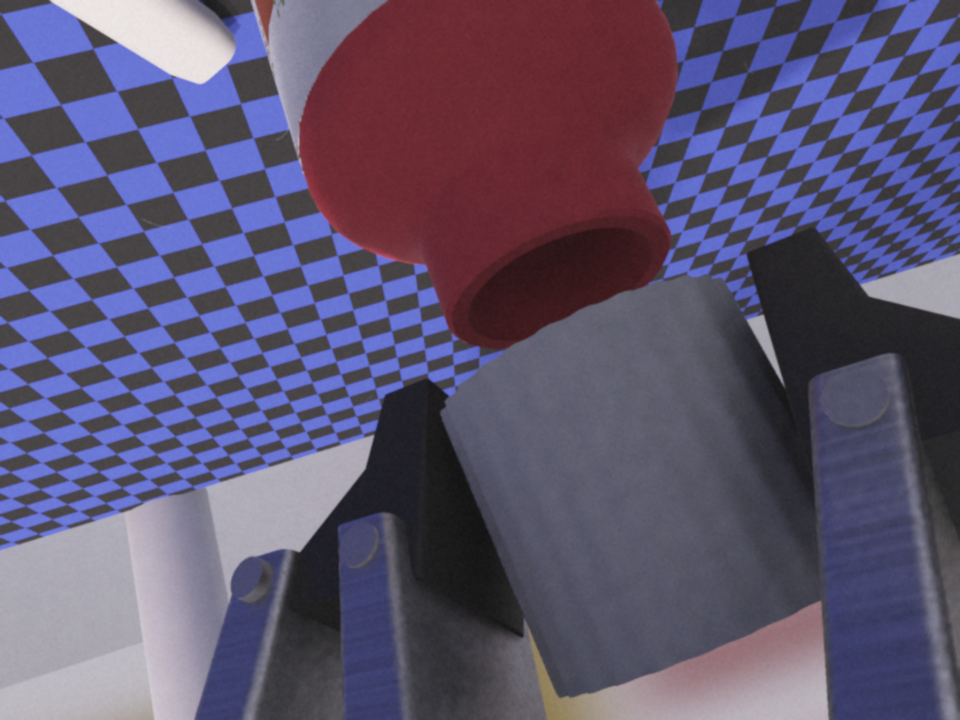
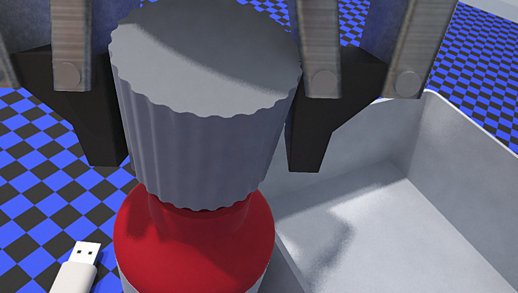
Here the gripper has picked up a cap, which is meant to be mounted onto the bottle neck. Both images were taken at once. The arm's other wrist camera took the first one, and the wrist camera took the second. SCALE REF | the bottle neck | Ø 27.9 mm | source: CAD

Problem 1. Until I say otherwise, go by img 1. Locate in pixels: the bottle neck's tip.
(561, 289)

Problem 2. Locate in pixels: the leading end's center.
(583, 358)

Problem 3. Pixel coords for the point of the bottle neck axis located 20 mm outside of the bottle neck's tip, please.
(628, 443)

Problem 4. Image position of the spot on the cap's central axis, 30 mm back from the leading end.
(710, 619)

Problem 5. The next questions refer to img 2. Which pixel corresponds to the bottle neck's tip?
(202, 176)

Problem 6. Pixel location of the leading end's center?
(202, 148)

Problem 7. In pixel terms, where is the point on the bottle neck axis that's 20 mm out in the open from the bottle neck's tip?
(207, 119)

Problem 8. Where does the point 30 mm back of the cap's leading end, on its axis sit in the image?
(210, 49)

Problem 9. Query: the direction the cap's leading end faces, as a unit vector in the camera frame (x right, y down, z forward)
[-0.17, 0.60, 0.78]

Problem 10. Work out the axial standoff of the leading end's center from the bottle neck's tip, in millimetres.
9.3 mm

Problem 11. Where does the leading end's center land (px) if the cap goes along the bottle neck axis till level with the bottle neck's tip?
(200, 173)

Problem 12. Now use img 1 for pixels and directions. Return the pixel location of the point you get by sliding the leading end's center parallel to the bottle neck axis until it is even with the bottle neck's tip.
(553, 289)

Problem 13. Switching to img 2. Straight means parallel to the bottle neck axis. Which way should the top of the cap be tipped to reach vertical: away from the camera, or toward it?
away

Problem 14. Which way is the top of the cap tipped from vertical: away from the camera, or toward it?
toward

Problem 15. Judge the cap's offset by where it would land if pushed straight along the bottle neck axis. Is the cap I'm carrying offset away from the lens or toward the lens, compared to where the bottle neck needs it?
It's offset away from the lens.

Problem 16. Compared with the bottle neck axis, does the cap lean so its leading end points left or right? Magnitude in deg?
0 degrees

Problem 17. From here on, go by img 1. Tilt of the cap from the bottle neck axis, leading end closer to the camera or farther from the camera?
Closer

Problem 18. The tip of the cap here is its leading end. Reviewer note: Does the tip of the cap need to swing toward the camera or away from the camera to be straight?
The tip needs to swing 7° away from the camera.
